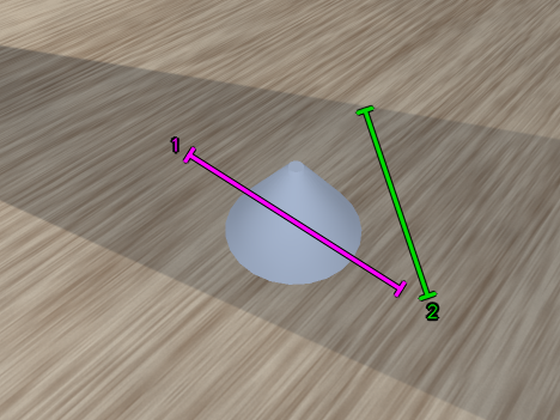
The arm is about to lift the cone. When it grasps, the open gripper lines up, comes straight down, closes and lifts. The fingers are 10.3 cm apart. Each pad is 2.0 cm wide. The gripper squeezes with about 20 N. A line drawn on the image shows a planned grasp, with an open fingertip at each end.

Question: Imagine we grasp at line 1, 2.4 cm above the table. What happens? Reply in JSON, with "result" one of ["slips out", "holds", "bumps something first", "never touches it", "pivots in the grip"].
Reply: {"result": "slips out"}
